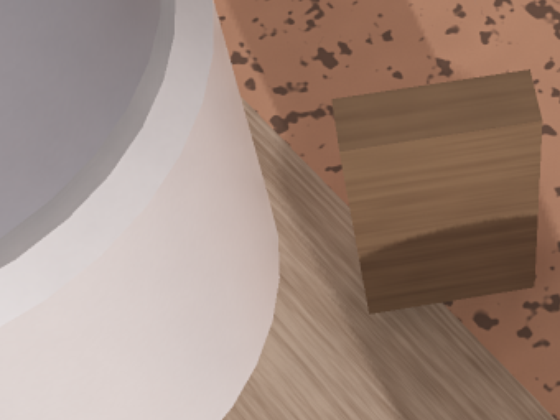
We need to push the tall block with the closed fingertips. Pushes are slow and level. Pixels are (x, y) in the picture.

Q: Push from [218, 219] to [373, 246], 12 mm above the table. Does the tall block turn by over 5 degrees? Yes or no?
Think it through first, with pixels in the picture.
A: In the picture, it goes mostly right.
The center of mass is at [442, 202]. Projected to the push's height, it's at [446, 259].
The push's line passes through the center of mass.
Pushing right, through the center of mass, slides it with almost no turn.
Answer: No
